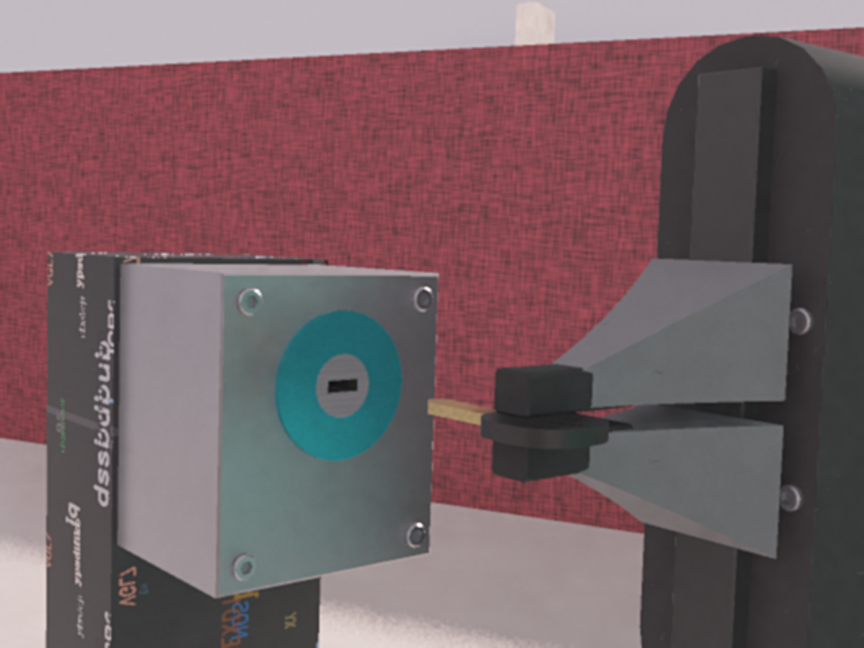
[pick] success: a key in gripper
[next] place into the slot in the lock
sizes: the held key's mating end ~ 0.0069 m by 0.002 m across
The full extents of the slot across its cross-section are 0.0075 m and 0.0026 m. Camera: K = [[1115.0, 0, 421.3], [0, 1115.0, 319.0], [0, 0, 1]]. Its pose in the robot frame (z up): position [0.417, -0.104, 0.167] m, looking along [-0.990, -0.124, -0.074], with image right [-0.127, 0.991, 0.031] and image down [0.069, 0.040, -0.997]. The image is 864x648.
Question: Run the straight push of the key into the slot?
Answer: Yes. It's lined up and straight, so slide it straight in.

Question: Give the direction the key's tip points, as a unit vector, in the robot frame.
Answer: [-0.69, -0.73, 0.00]

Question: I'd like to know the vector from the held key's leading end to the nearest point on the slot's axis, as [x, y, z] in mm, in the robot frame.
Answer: [0.2, -0.2, 0.0]

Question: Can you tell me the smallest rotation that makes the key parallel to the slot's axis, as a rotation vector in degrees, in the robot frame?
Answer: [0, 0, 0]

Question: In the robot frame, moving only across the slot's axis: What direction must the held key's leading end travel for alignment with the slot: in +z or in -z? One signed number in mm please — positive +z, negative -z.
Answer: 0.0
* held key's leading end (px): x=432, y=404
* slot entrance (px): x=342, y=385
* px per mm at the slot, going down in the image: 4.9

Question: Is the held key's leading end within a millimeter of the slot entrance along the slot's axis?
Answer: no
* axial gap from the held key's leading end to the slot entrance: 28.3 mm
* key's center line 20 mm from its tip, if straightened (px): x=507, y=420
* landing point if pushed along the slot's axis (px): x=343, y=385
